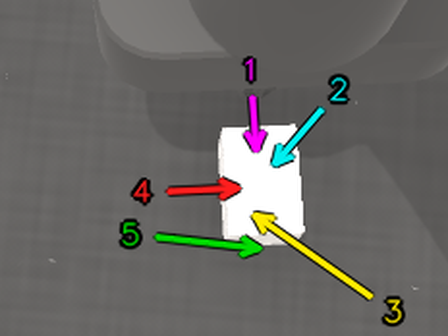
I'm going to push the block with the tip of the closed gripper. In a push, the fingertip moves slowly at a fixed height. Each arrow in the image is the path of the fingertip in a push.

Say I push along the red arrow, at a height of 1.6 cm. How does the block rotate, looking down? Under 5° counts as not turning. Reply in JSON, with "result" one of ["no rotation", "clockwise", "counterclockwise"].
{"result": "no rotation"}
